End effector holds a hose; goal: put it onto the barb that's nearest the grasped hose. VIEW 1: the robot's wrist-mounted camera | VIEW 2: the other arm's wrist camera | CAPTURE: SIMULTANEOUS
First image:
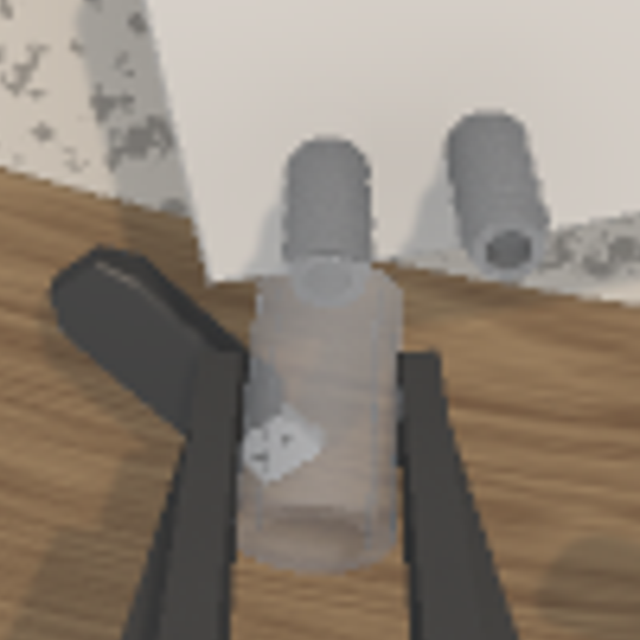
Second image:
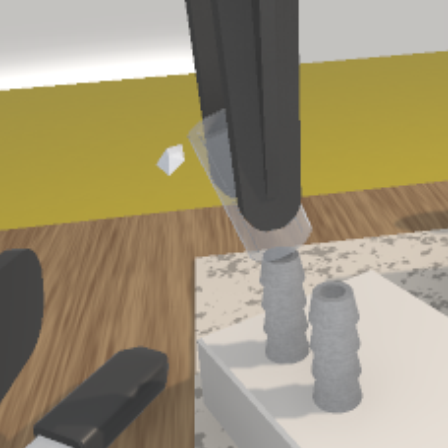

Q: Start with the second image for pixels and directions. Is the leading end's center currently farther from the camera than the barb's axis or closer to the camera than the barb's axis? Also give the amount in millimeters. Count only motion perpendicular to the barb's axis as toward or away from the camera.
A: 0.0 mm
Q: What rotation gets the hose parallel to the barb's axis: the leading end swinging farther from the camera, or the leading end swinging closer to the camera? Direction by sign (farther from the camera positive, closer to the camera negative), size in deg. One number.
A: -4
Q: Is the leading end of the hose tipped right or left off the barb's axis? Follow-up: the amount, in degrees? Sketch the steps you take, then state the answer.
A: Leading end at [280, 240]
30 mm back along its center line: [228, 136]
If it were straight, that would be at [271, 123]
The difference has a component of 43.6 px left
At about 4.31 px/mm, that's 43.6 / 4.31 = 10.1 mm
Its rear end leans asin(10.1 / 30) = 20° that way, so its leading end points right
Answer: 20° right
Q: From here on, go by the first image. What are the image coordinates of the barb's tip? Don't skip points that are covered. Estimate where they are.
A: [328, 279]
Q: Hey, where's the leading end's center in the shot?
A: [329, 296]
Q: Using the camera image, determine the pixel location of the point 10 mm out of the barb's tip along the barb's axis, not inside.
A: [329, 325]
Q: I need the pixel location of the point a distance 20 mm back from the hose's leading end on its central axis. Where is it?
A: [320, 433]
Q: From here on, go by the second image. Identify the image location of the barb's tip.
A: [280, 254]
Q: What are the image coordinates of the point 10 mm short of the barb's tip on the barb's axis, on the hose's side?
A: [278, 217]
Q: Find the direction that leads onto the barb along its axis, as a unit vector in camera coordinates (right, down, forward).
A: [0.06, 0.96, 0.28]
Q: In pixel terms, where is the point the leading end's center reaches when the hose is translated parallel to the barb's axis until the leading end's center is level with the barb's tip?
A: [281, 254]
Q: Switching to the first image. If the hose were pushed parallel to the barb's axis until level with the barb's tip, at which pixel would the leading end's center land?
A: [329, 279]
